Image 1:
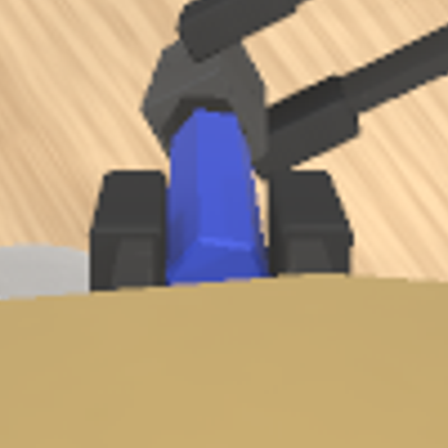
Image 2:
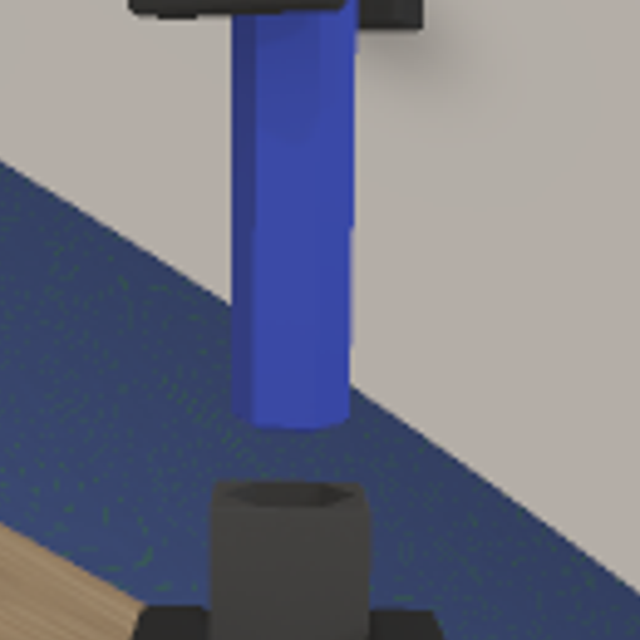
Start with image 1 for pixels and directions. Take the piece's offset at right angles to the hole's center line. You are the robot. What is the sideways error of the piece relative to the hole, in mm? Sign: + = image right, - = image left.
+1 mm
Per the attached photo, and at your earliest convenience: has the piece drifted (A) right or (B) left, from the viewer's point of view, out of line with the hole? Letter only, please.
A
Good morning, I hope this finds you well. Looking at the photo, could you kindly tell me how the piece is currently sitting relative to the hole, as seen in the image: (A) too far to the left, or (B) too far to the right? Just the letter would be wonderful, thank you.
B
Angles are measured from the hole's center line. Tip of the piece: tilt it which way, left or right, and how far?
3.2° to the right
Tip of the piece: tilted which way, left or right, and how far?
3.2° to the left
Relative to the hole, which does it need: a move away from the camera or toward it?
away
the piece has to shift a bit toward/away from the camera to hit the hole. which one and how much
away, 1 mm
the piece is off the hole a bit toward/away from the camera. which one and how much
toward, 1 mm
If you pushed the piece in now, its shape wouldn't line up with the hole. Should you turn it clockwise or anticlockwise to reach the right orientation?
Turn it anticlockwise.
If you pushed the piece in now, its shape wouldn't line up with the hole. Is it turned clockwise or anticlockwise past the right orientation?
It's turned clockwise past it.
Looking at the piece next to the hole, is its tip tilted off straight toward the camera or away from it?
Its tip is tilted off away from the camera.
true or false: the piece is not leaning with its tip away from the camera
false
